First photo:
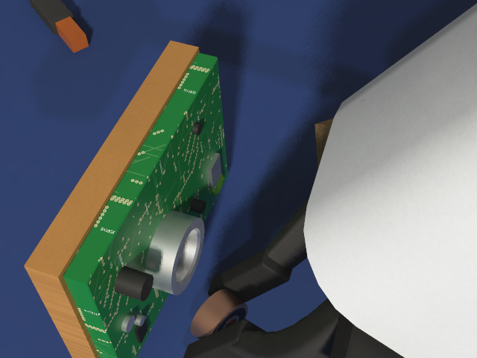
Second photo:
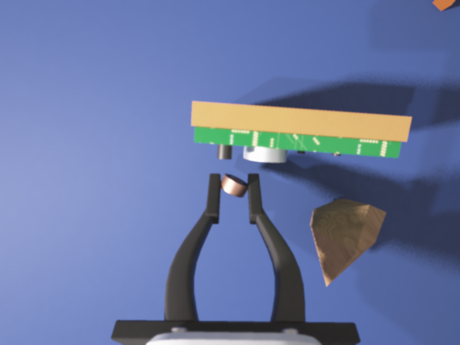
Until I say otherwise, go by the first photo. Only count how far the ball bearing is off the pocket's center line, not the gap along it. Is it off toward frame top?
No
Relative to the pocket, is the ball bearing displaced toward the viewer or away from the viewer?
Toward the viewer
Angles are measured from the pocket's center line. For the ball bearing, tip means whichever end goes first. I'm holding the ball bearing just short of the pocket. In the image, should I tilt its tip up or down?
Down
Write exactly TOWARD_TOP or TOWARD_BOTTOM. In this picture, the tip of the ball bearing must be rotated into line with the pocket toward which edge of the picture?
TOWARD_BOTTOM
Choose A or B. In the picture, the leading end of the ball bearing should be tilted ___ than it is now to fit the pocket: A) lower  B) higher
A
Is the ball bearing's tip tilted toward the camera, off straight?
No.
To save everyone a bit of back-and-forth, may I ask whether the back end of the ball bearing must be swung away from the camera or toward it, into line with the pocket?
Away
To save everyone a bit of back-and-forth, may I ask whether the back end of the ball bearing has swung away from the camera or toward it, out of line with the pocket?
Toward
